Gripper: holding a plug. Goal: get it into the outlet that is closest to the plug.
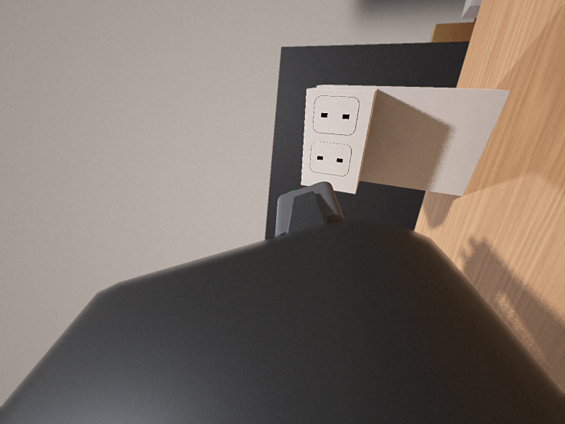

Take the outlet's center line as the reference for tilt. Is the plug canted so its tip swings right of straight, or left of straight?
Left
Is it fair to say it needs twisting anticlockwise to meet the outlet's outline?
No
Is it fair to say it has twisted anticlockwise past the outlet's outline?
Yes
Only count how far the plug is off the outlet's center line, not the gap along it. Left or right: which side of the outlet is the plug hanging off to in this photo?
left
